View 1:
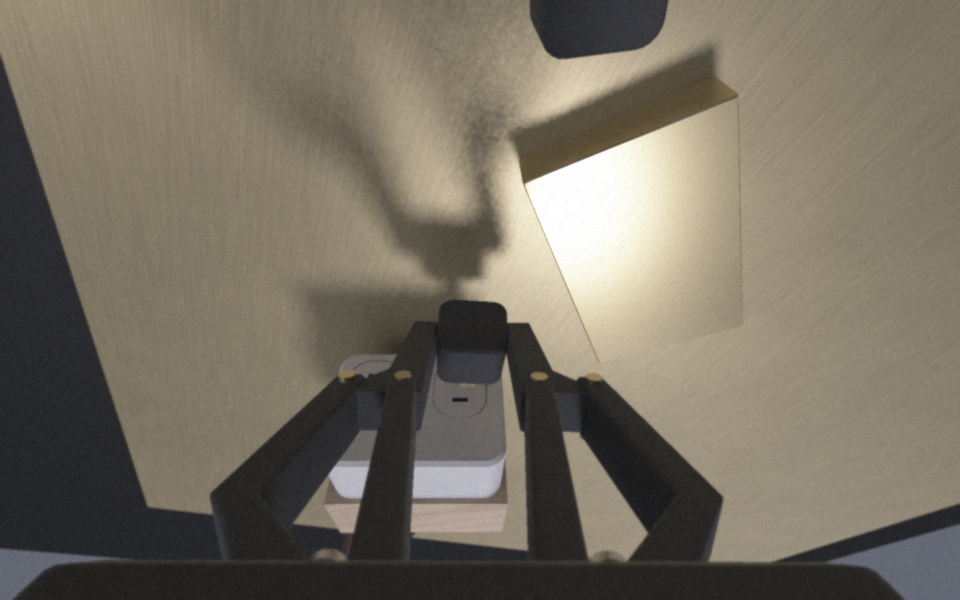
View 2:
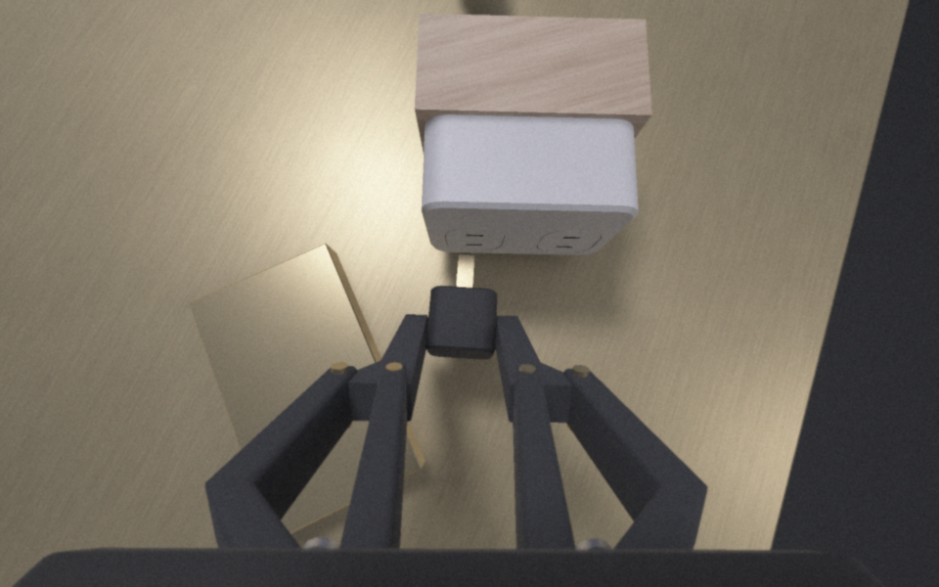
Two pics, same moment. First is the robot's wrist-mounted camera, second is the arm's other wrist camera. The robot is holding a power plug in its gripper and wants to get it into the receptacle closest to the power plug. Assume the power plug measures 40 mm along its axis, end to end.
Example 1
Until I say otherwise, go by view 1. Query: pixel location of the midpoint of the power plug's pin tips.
(467, 376)

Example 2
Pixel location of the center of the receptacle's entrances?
(460, 387)

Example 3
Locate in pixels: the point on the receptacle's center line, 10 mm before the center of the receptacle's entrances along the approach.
(460, 375)

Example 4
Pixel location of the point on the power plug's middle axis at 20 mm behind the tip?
(470, 352)

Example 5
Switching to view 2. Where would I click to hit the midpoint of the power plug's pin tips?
(466, 260)

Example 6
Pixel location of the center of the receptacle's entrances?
(474, 240)

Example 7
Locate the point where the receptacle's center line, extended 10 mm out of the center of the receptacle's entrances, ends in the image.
(474, 263)

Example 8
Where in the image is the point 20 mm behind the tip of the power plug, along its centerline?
(463, 306)

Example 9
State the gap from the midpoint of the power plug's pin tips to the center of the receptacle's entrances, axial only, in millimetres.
9

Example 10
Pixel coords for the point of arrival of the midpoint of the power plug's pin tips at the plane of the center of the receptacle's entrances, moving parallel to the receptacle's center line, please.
(466, 240)

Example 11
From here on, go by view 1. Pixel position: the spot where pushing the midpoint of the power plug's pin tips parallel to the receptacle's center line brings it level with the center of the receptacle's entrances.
(467, 387)

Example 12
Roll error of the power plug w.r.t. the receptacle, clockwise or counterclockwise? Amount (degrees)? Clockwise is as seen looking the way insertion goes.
0.7° clockwise

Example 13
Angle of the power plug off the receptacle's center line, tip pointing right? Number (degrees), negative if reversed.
-2.3

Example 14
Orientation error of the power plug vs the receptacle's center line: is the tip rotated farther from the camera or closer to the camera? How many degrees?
6.3° farther

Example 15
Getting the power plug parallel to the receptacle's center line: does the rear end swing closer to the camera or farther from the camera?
Farther
